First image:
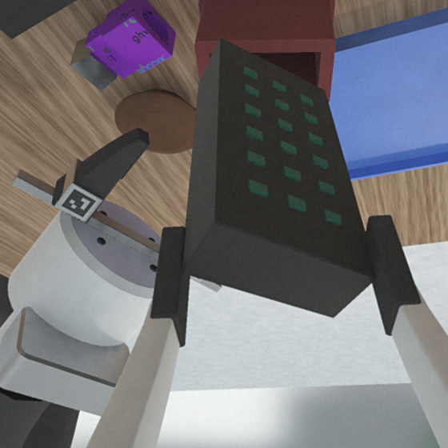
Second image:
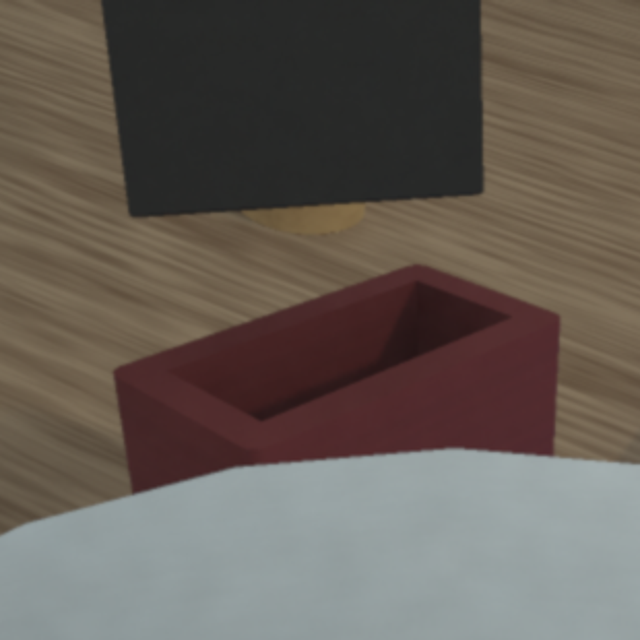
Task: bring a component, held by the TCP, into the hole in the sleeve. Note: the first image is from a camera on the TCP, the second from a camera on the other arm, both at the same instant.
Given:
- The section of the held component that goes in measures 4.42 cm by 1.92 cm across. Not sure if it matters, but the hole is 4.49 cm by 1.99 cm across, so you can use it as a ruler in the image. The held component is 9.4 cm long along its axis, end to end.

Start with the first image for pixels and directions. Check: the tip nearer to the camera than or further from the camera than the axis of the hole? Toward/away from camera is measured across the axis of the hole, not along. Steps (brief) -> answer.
The first image: tip at (262, 86), hole at (265, 74)
The second image: tip at (301, 194), hole at (348, 342)
Let g be the gap along the axis, d the offset away from the first image's camera, and s the offset to the right in the first image
s ≈ -0.9 mm
In the first image it looks 4.1 mm out along the axis: 0.55 g + 0.84 d = 4.1
In the second image it looks 19.5 mm out along the axis: 0.91 g - 0.33 d + 0.24 s = 19.5
Solving: g = 18.9 mm, d = -7.5 mm
Answer: nearer

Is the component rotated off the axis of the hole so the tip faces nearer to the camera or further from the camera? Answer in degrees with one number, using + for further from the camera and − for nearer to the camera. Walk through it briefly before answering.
If it were straight, the component would be seen about 35° from end-on
It's seen about 28° from end-on
Its tail end leans 35 - 28 = 7° nearer to the camera, so its tip points further from the camera
Answer: 7

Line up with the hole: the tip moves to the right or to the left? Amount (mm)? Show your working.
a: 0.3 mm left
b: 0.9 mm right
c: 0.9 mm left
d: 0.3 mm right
Tip at (262, 86), hole at (265, 74)
Gap along the axis ≈ 18.9 mm
Pushed straight in, it lands at (263, 58)
Its miss has a component of 2.2 px to the left
Scale that way ≈ 2.44 px/mm
Offset = 2.2 / 2.44 = 0.9 mm
Answer: b

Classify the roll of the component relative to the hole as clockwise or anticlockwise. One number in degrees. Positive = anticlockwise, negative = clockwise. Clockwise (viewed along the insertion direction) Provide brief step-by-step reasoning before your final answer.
Across its tip, its midline runs from (210, 61) to (310, 109)
Matched to the hole, that would run from (205, 89) to (319, 83)
So it's rolled about 30° clockwise
Answer: -30

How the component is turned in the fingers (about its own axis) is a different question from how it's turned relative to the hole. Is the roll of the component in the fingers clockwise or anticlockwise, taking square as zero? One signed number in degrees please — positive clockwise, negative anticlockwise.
30

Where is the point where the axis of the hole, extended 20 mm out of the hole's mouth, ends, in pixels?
(263, 104)

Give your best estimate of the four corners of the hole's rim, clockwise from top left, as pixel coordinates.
(208, 53), (321, 51), (317, 94), (214, 95)

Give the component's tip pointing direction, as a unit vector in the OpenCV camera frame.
[-0.04, -0.72, 0.70]

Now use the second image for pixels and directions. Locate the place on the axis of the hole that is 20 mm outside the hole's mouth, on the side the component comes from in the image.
(341, 198)

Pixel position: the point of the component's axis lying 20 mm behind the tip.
(289, 31)

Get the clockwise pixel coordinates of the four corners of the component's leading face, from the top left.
(129, 194), (443, 174), (479, 195), (133, 218)

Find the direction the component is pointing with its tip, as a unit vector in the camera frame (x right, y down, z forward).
[0.02, 0.92, 0.39]

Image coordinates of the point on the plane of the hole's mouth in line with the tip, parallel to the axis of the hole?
(310, 327)

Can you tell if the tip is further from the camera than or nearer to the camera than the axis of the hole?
further
